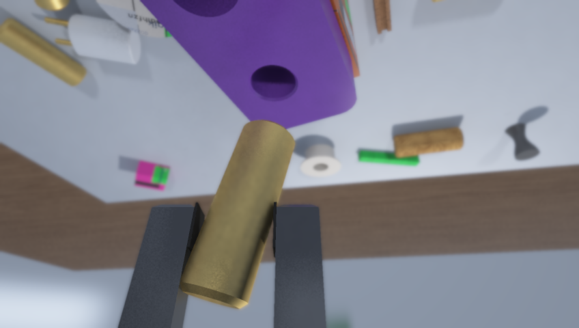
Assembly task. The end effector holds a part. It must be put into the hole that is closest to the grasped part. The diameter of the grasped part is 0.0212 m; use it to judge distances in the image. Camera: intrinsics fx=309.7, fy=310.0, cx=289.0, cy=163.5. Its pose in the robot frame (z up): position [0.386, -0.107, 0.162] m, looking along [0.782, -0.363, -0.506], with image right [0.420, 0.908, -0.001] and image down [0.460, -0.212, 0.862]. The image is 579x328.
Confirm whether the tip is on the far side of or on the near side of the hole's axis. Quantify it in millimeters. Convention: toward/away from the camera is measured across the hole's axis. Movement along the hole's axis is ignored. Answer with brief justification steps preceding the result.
Tip at x=270, y=134, hole at x=273, y=84
Gap along the axis ≈ 42.2 mm
Pushed straight in, it lands at x=273, y=59
Its miss has a component of 24.7 px to the near side
Scale that way ≈ 1.58 px/mm
Offset = 24.7 / 1.58 = 15.6 mm
So: Near side, 15.6 mm

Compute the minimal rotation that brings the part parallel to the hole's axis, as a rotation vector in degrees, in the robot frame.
[-13, 6, 0]

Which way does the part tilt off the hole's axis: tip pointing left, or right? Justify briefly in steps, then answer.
Tip at x=270, y=134
50 mm back along its center line: x=225, y=261
If it were straight, that would be at x=264, y=266
The difference has a component of 39.9 px left
At about 3.26 px/mm, that's 39.9 / 3.26 = 12.2 mm
Its tail end leans asin(12.2 / 50) = 14° that way, so its tip points right
So: Right

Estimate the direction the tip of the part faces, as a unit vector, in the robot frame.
[0.11, 0.22, -0.97]

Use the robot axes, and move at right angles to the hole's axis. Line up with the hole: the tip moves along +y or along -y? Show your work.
Move right ≈ 0.5 mm, along [0.49, 0.87, 0.00]
Move to the far side ≈ 15.7 mm, along [0.87, -0.49, 0.00]
y: 0.5 × 0.87 + 15.7 × -0.49 = -7.3 mm
So: -y

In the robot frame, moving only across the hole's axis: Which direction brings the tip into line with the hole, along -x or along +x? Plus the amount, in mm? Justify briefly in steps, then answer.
Move right ≈ 0.5 mm, along [0.49, 0.87, 0.00]
Move to the far side ≈ 15.7 mm, along [0.87, -0.49, 0.00]
x: 0.5 × 0.49 + 15.7 × 0.87 = 13.9 mm
So: +x, 13.9 mm

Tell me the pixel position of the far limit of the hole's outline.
x=272, y=99

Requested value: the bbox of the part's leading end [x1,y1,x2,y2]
[248, 119, 291, 147]

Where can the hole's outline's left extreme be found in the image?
x=250, y=83

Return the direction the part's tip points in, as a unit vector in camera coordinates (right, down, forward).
[0.25, -0.83, 0.50]

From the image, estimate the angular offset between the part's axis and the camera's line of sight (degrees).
56°

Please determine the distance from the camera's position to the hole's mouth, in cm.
16.1 cm

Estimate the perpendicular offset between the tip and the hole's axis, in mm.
15.7 mm
